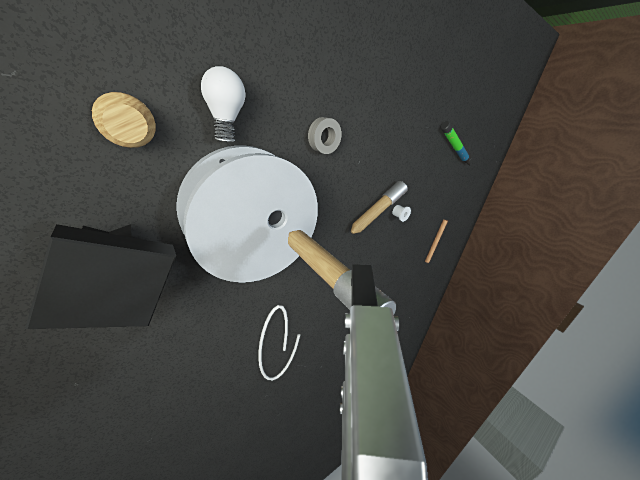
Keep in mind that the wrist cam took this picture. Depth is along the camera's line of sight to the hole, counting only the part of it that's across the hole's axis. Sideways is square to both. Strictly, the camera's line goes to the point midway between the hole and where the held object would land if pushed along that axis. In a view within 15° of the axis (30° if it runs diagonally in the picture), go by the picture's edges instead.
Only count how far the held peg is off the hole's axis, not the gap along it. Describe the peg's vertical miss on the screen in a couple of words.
Too far down

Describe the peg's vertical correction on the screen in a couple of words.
Move it up

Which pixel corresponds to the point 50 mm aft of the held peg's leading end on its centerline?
(329, 268)

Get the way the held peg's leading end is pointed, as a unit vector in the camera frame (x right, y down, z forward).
[-0.56, -0.44, 0.70]

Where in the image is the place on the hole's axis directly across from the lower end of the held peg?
(293, 233)

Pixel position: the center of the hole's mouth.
(277, 219)

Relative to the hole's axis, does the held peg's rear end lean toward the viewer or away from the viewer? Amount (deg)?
0 degrees

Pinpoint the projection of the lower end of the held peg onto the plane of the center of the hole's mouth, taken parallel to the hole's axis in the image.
(275, 220)

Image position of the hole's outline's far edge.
(283, 224)

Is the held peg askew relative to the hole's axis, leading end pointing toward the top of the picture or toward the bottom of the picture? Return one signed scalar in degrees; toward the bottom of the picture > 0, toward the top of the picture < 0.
0
